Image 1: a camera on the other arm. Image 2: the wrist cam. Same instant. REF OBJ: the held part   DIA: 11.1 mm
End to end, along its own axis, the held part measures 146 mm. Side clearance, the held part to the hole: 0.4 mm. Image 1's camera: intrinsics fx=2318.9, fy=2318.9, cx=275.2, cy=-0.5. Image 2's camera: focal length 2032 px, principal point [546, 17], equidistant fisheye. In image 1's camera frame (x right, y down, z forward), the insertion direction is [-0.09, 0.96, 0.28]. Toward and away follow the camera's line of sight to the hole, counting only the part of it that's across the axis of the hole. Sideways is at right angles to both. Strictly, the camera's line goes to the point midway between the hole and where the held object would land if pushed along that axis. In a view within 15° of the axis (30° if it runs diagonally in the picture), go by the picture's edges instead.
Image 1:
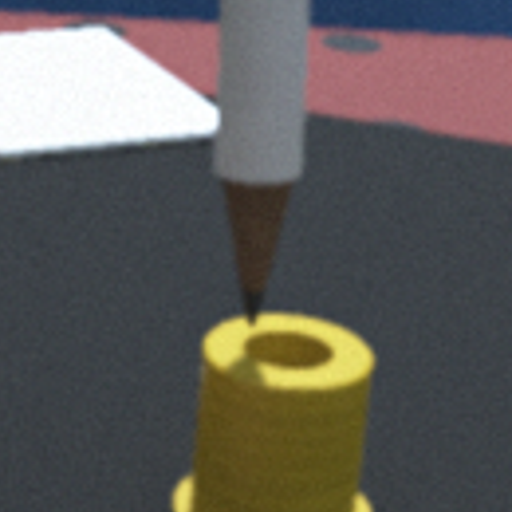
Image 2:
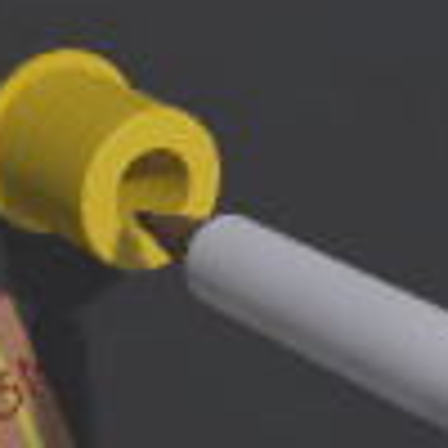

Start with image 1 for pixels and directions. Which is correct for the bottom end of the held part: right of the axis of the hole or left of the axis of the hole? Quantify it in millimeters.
left, 5 mm

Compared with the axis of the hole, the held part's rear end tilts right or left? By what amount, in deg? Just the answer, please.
left, 3°

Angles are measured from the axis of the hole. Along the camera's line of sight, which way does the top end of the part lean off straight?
Away from the camera

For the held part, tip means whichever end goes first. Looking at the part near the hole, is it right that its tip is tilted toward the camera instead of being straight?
Yes
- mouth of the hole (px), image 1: [288, 349]
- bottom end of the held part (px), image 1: [251, 324]
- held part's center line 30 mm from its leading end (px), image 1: [261, 97]
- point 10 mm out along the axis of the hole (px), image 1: [295, 277]
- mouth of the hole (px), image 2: [153, 191]
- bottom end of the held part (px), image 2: [135, 214]
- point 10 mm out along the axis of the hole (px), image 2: [199, 215]
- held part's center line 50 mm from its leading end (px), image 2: [375, 335]
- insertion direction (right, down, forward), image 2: [-0.71, -0.23, 0.66]
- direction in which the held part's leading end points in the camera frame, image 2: [-0.67, -0.19, 0.72]
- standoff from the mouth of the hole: 3 mm
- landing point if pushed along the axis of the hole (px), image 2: [122, 207]
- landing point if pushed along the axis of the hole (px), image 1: [249, 346]

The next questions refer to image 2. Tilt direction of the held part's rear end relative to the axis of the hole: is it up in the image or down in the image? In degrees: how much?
up, 1°

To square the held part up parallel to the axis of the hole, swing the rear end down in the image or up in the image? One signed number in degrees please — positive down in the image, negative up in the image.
1

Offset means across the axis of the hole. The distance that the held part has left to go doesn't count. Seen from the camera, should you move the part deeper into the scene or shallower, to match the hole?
Deeper

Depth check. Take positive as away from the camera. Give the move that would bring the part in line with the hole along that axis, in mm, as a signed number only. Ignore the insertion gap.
+3
